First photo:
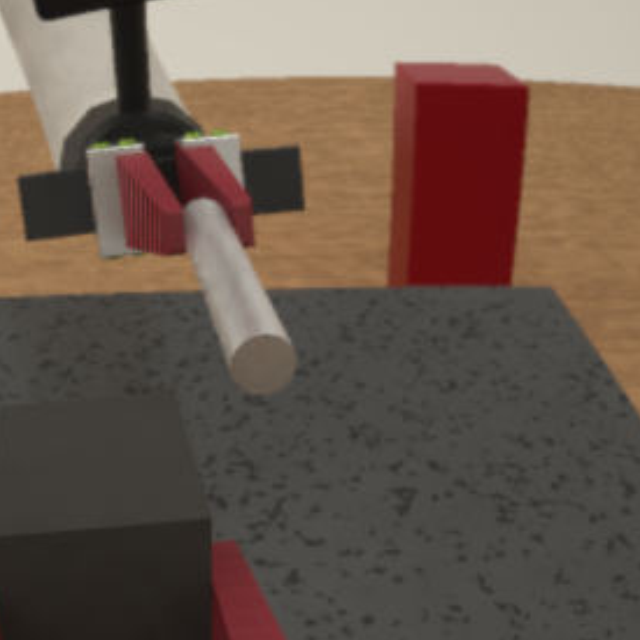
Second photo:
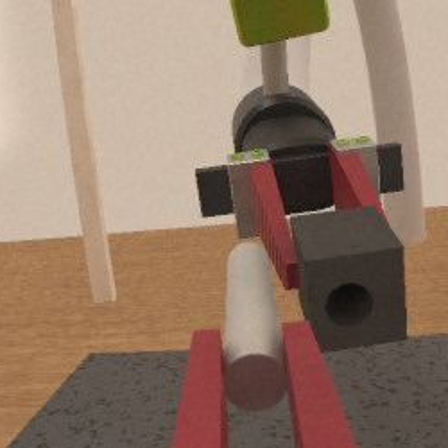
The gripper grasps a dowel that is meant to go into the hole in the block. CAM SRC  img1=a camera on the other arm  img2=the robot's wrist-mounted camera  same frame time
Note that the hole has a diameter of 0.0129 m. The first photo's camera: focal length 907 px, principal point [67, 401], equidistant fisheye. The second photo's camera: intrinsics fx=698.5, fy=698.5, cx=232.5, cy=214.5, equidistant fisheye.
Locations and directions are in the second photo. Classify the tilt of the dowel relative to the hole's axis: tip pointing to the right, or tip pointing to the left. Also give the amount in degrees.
0°
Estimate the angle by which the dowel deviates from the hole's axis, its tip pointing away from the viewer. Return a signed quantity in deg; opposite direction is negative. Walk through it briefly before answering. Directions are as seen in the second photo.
If it were straight, the dowel would be seen about 22° from end-on
It's seen about 17° from end-on
Its tail end leans 22 - 17 = 5° toward the viewer, so its tip points away from the viewer
Answer: +5
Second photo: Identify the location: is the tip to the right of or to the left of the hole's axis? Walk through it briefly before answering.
Tip at [248, 262], hole at [349, 305]
Gap along the axis ≈ 1.7 mm
Pushed straight in, it lands at [248, 259]
Its miss has a component of 84.3 px to the left
Scale that way ≈ 3.87 px/mm
Offset = 84.3 / 3.87 = 21.8 mm
Answer: Left
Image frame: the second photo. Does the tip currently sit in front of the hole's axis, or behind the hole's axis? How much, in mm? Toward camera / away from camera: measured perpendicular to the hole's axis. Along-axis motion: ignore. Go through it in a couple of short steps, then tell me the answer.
The second photo: tip at [248, 262], hole at [349, 305]
The first photo: tip at [263, 364], hole at [109, 480]
Let g be the gap along the axis, d the offset away from the second photo's camera, and s the offset to the right in the second photo
s ≈ -21.8 mm
In the second photo it looks -19.7 mm out along the axis: 0.46 g + 0.88 d + 0.11 s = -19.7
In the first photo it looks 14.6 mm out along the axis: 0.5 g - 0.85 d + 0.17 s = 14.6
Solving: g = 1.7 mm, d = -20.5 mm
Answer: In front, 20.5 mm
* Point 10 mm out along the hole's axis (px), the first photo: [106, 450]
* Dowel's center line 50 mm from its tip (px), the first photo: [214, 249]
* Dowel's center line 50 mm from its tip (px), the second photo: [253, 340]
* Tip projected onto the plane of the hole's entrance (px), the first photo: [266, 369]
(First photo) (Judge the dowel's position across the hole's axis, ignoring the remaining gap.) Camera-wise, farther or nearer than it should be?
Nearer
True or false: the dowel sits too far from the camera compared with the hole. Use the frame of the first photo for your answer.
False
